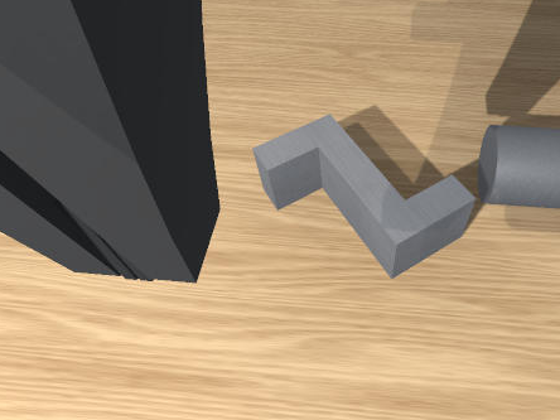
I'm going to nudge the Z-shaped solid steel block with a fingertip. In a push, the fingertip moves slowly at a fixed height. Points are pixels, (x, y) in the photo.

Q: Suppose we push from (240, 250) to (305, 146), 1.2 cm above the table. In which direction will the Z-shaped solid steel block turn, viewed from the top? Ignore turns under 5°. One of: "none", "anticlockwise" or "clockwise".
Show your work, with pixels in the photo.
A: In the photo, it goes mostly up.
The center of mass is at (359, 193). Projected to the push's height, it's at (359, 198).
The push's line passes left of the center of mass.
Pushing up, left of the center of mass, turns it clockwise.
Answer: clockwise
